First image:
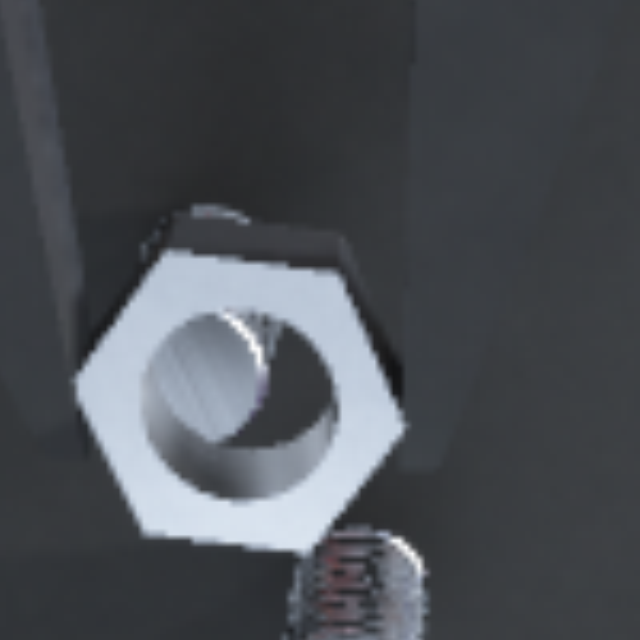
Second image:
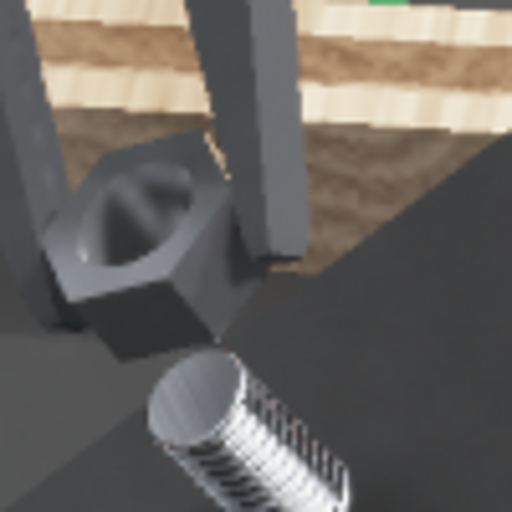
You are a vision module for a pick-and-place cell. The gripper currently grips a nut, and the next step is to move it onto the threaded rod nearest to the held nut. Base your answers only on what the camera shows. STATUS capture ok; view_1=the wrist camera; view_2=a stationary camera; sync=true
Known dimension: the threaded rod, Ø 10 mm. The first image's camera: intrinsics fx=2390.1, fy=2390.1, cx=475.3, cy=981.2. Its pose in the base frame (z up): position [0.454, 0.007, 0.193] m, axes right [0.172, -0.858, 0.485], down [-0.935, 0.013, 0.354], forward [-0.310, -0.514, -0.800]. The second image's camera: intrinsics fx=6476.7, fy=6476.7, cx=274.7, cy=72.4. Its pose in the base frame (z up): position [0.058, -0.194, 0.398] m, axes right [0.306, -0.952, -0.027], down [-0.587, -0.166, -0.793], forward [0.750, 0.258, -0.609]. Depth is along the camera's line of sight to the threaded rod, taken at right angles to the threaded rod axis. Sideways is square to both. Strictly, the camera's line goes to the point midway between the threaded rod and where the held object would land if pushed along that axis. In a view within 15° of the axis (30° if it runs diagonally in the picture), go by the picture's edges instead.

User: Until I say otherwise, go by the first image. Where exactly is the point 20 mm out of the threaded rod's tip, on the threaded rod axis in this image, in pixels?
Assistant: x=152, y=520
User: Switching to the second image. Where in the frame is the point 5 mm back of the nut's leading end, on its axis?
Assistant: x=156, y=240
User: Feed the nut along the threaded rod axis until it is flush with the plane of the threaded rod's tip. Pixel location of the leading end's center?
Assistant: x=242, y=334
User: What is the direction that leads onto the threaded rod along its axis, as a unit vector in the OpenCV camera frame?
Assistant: [0.52, 0.56, 0.65]
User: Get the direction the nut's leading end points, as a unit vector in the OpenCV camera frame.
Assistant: [0.49, 0.63, 0.60]
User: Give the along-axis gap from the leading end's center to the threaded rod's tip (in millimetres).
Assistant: 8.6 mm
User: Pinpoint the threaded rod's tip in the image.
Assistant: x=194, y=397
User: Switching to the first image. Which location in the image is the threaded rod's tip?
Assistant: x=188, y=377
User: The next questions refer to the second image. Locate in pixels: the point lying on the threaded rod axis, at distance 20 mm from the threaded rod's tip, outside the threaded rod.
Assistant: x=63, y=265
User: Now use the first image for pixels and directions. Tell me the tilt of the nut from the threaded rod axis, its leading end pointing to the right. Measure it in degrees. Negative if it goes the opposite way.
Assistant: 0
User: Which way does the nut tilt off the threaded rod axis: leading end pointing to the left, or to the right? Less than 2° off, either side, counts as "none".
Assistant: none
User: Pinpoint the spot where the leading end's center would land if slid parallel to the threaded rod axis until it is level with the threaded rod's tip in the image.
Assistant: x=259, y=304
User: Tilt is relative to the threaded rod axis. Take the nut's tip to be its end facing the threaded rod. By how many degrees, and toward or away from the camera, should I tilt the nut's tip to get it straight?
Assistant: 5 degrees, toward the camera.
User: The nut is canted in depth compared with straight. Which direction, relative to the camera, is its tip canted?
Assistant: Away from the camera
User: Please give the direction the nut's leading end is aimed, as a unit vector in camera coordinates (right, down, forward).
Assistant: [-0.02, -0.53, 0.85]
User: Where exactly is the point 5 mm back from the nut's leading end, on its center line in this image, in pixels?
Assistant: x=243, y=386
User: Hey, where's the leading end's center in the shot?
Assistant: x=248, y=359
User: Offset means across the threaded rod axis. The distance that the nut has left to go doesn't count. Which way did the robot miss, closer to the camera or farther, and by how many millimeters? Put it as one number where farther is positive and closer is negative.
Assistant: -5.7 mm
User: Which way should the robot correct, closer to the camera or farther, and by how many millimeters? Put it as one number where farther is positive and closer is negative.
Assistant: +5.7 mm
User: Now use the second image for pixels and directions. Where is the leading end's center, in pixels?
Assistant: x=187, y=278
